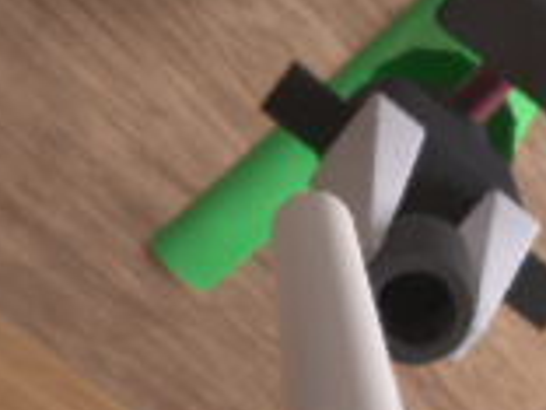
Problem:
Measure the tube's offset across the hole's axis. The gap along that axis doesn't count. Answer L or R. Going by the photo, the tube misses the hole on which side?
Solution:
L
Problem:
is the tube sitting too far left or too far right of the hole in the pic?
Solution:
too far left
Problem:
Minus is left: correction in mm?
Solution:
22.1 mm
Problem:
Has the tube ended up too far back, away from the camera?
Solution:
No
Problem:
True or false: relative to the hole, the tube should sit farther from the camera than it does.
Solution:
True
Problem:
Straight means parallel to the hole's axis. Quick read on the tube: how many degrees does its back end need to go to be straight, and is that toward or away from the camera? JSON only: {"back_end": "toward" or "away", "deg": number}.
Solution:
{"back_end": "toward", "deg": 5}
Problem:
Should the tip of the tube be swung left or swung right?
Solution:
It should be swung right.
